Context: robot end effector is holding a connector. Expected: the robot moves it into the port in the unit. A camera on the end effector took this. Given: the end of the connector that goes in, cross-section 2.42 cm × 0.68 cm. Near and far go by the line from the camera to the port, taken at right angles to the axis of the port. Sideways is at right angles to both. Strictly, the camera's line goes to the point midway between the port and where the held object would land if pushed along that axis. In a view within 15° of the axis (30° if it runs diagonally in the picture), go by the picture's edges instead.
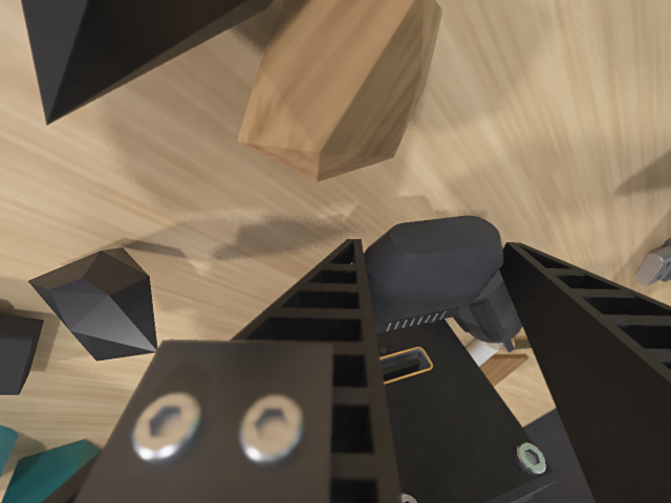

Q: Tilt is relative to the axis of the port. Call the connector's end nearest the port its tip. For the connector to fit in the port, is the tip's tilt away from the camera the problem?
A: Yes

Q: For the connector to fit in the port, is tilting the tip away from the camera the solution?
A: No

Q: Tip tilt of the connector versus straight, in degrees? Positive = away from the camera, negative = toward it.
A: +3°

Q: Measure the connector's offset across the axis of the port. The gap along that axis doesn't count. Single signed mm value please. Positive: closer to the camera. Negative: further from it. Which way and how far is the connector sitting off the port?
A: 0.8

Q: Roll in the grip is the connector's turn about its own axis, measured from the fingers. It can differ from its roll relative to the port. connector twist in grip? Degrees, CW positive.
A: -17°

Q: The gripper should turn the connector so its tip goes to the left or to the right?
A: So the tip goes to the right.
